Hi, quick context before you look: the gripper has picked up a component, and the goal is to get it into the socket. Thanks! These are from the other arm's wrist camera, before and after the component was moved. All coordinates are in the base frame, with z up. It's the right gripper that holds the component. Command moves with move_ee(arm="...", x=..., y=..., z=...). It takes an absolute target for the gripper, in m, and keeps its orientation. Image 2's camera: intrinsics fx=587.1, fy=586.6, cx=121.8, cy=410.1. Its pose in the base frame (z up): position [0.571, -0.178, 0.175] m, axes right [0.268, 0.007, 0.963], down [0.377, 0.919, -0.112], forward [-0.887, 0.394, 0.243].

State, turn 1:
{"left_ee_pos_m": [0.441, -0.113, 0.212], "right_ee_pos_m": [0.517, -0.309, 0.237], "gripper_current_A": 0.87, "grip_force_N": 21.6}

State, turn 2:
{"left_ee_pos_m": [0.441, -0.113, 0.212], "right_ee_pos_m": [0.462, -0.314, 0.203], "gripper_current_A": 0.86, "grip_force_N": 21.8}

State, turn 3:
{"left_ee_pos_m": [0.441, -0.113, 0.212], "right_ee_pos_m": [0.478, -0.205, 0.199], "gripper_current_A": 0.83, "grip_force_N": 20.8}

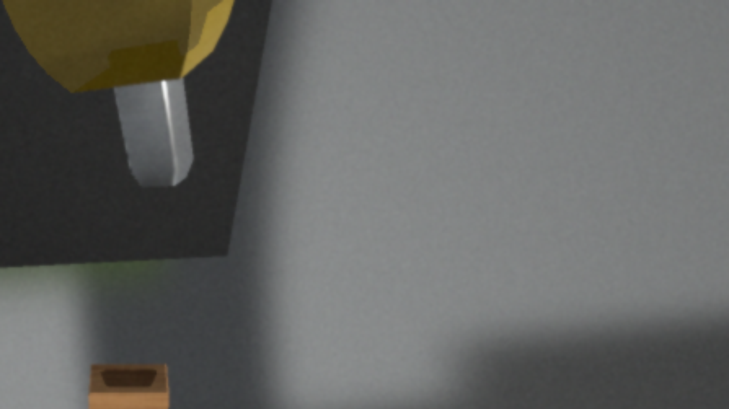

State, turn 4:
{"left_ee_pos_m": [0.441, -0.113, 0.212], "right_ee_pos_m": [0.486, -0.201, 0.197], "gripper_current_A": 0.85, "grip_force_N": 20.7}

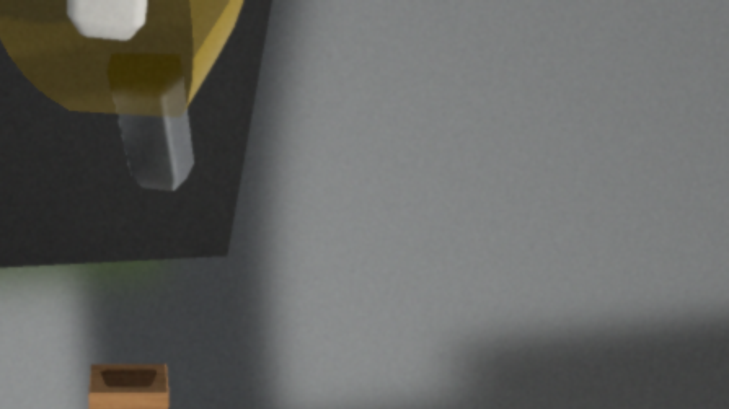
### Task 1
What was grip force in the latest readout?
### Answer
20.7 N

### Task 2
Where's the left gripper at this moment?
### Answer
[0.441, -0.113, 0.212]

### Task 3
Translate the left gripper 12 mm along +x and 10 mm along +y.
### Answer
move_ee(arm="left", x=0.453, y=-0.103, z=0.212)

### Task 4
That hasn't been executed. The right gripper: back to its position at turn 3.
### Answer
move_ee(arm="right", x=0.478, y=-0.205, z=0.199)
